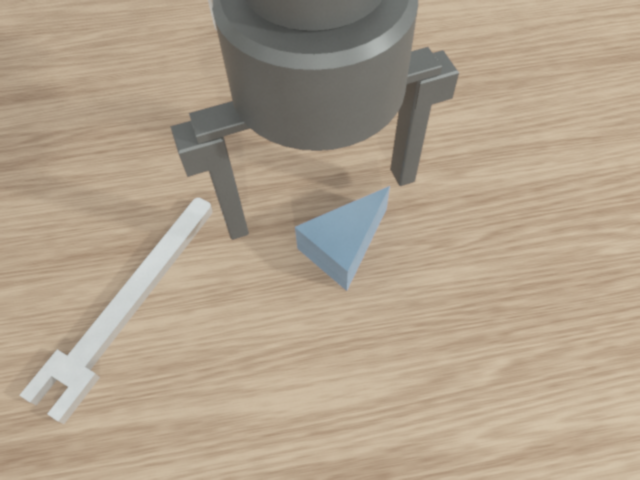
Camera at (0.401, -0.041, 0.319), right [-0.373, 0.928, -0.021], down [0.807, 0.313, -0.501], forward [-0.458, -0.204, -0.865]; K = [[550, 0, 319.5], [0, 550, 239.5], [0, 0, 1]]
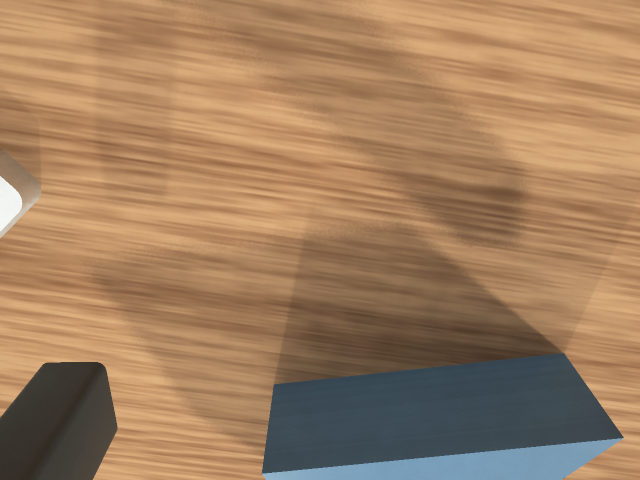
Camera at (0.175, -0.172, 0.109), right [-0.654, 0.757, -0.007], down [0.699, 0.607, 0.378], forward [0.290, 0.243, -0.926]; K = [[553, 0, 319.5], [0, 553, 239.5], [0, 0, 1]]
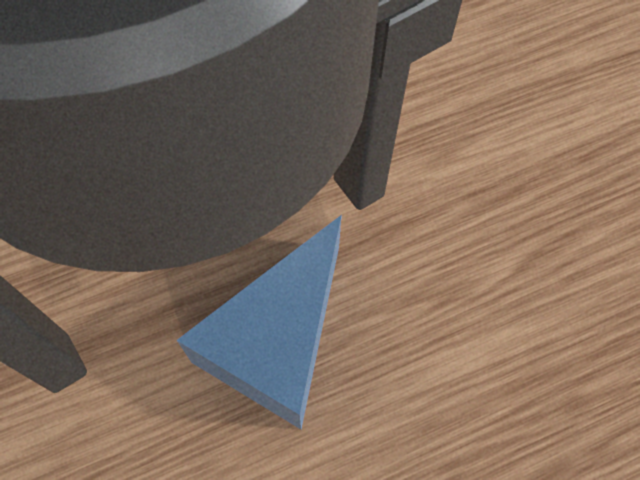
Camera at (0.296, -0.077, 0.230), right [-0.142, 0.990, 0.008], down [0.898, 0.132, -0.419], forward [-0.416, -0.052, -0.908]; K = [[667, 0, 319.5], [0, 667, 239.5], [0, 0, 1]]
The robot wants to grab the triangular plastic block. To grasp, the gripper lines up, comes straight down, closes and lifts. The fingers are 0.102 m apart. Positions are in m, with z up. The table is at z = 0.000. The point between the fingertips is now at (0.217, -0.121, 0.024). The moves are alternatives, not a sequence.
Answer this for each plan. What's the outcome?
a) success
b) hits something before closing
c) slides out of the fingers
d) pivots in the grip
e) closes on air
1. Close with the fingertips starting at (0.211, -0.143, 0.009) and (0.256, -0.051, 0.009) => a
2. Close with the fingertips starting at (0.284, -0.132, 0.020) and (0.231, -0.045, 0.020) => c
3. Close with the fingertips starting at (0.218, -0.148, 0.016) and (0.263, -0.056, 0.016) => a
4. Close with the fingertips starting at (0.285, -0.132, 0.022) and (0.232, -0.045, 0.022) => c
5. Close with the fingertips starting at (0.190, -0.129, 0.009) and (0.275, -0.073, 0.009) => a
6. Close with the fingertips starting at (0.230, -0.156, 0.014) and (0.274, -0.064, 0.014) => a
